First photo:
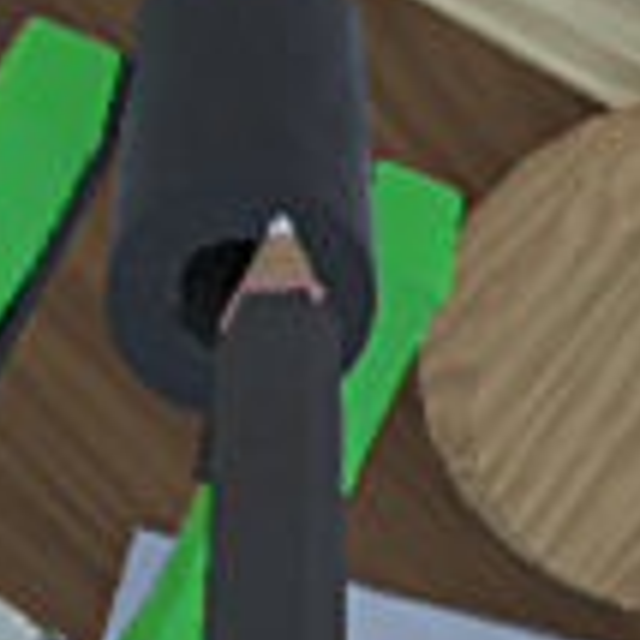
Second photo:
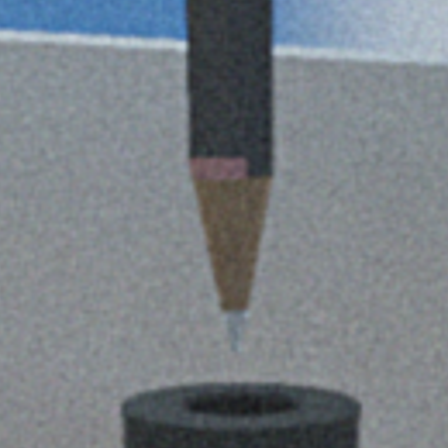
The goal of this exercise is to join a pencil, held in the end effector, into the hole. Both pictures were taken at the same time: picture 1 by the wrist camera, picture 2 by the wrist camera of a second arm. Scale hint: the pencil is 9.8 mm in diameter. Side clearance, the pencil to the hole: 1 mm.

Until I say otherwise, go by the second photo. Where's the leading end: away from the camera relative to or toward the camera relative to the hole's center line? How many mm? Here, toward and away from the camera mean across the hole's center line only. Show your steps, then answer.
The second photo: leading end at [235, 352], hole at [241, 403]
The first photo: leading end at [281, 222], hole at [240, 302]
Let g be the gap along the axis, d the offset away from the second photo's camera, and s the offset to the right in the second photo
s ≈ -0.6 mm
In the second photo it looks 5.2 mm out along the axis: 0.98 g + 0.19 d = 5.2
In the first photo it looks -6.7 mm out along the axis: 0.49 g - 0.81 d + 0.33 s = -6.7
Solving: g = 3.4 mm, d = 10.1 mm
Answer: 10.1 mm away
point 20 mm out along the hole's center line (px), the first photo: [237, 423]
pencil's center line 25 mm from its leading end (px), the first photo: [278, 371]
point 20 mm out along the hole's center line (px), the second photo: [241, 195]
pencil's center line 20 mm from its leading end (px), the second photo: [232, 152]
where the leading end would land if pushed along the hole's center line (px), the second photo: [235, 385]
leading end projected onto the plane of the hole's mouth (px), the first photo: [281, 204]
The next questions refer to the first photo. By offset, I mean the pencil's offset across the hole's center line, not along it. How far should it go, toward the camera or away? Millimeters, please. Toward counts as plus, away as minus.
-9.5 mm
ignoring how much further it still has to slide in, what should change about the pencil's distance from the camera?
make it farther
